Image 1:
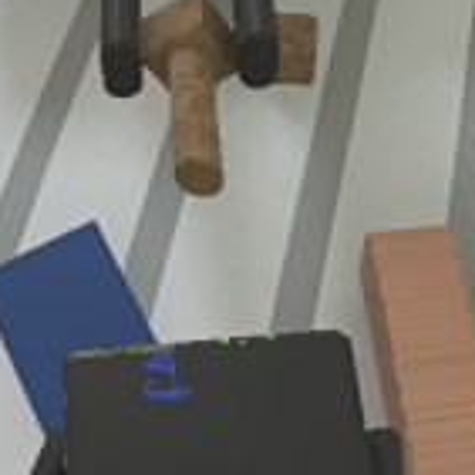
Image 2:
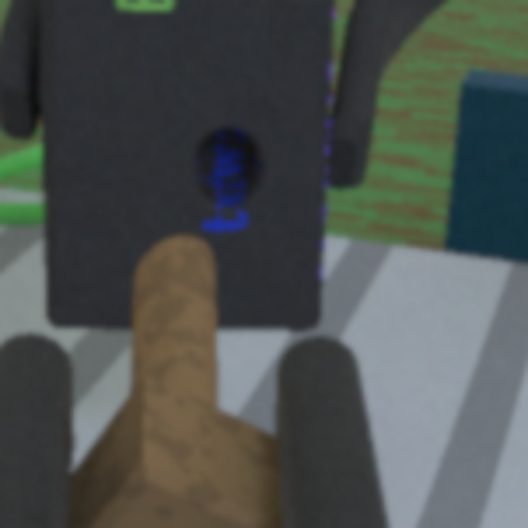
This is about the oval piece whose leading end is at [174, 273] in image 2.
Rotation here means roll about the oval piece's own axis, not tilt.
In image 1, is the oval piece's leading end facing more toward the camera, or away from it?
Toward
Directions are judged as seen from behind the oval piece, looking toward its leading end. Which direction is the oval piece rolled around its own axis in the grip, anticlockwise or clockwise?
Clockwise
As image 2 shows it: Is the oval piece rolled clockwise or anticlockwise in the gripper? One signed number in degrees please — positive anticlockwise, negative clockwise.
-31
